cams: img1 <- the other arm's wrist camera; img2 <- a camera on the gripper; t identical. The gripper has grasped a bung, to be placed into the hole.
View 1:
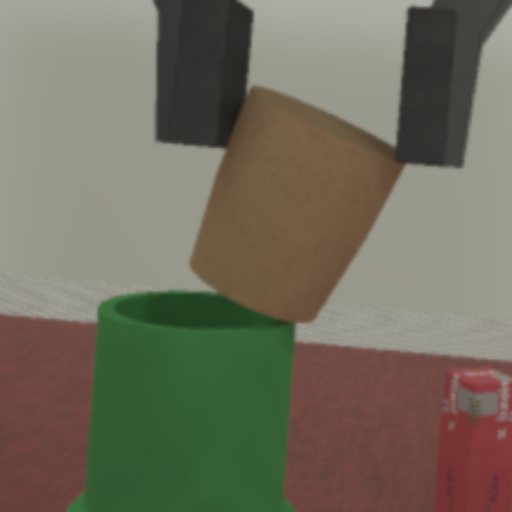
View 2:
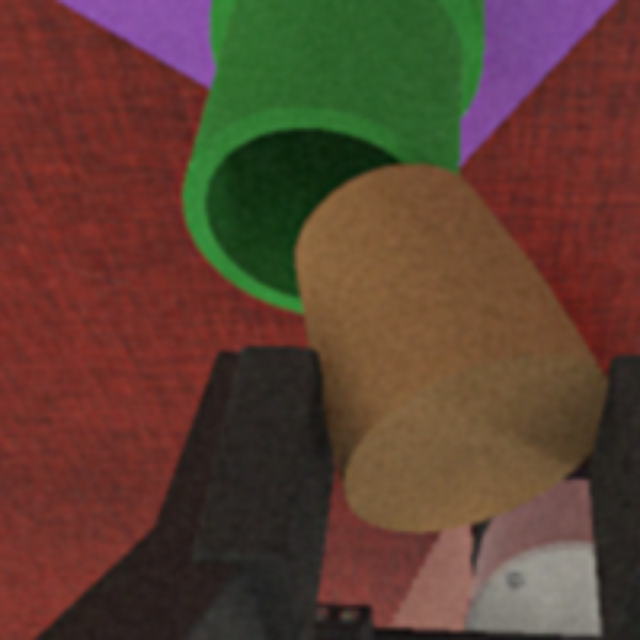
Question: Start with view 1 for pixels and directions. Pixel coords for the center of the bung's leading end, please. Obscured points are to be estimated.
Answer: (253, 289)
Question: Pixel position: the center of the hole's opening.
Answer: (198, 310)
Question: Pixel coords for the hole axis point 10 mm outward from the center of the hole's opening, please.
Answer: (202, 260)
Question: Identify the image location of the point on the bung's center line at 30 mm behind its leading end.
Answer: (315, 153)
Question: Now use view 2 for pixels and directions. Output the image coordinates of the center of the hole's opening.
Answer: (321, 224)
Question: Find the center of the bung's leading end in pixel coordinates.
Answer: (391, 245)
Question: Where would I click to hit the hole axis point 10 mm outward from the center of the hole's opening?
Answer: (314, 274)
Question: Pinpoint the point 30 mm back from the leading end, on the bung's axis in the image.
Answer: (463, 409)
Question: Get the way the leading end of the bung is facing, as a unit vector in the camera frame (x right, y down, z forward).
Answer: [-0.33, -0.79, 0.52]
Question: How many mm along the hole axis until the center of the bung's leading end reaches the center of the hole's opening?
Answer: 5.0 mm
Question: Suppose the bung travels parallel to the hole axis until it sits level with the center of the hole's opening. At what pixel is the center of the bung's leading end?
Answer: (394, 221)
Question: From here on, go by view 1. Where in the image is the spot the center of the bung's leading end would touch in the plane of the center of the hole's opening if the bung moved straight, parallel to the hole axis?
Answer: (251, 314)
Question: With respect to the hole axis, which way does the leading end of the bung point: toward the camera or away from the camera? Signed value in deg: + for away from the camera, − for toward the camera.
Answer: 5
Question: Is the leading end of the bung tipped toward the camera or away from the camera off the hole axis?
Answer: away
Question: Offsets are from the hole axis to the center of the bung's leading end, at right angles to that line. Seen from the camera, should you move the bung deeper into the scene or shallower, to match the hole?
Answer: Deeper
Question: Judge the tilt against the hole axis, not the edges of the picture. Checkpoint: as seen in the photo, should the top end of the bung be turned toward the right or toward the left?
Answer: left
